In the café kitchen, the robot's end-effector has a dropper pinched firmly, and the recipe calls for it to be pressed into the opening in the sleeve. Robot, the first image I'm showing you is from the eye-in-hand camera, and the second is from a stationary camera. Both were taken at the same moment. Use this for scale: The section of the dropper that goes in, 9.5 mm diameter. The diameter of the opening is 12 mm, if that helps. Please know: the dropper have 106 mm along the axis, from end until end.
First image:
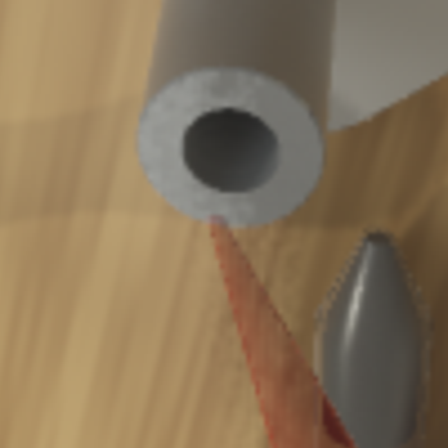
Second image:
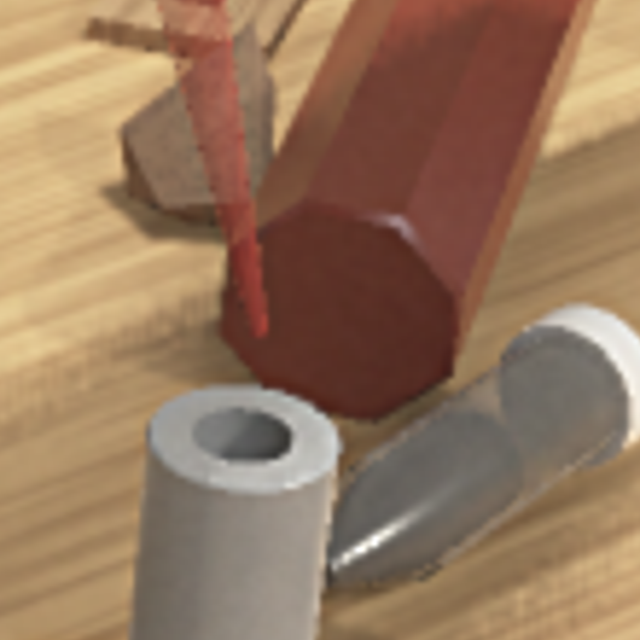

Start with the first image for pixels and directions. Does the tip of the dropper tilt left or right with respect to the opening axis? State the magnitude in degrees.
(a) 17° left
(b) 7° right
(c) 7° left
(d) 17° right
a
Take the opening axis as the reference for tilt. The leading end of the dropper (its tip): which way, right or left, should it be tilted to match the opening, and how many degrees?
Right, 17°
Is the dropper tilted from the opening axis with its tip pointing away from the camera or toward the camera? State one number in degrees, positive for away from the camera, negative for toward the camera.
5
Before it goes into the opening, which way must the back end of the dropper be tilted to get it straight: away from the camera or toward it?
The back end must be tilted 5° away from the camera.
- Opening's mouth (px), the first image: (230, 151)
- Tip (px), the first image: (215, 221)
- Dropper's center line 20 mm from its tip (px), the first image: (257, 320)
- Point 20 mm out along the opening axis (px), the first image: (217, 251)
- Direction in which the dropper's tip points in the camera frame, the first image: [-0.31, -0.67, 0.67]
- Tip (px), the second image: (260, 334)
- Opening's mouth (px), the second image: (243, 435)
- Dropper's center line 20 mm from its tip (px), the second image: (227, 173)
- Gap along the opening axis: 14 mm
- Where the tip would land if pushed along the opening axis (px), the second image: (248, 437)
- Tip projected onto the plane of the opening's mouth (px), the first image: (224, 152)
